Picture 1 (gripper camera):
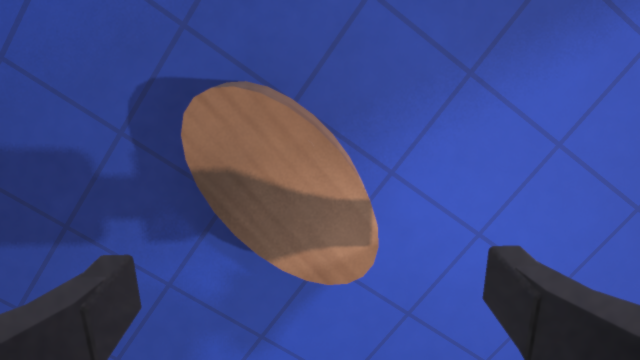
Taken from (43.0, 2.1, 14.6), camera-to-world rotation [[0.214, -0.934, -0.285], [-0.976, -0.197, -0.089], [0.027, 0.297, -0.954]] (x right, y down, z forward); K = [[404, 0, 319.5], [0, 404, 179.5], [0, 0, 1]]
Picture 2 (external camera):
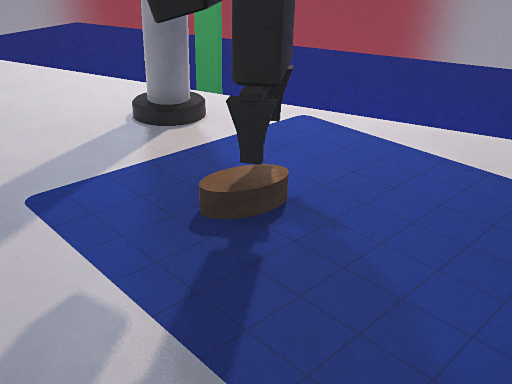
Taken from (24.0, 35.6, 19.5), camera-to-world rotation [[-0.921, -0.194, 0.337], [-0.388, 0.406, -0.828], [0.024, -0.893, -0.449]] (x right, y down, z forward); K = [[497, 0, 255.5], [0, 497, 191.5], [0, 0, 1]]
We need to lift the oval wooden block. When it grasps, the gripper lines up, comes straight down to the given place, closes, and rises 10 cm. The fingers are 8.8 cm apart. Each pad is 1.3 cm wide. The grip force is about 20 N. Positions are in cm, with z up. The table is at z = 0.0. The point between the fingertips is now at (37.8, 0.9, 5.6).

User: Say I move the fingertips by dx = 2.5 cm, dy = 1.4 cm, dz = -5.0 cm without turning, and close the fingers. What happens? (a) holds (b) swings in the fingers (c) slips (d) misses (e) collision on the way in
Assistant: a

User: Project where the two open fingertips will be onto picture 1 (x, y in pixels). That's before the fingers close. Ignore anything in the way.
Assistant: (162, 136) and (413, 131)
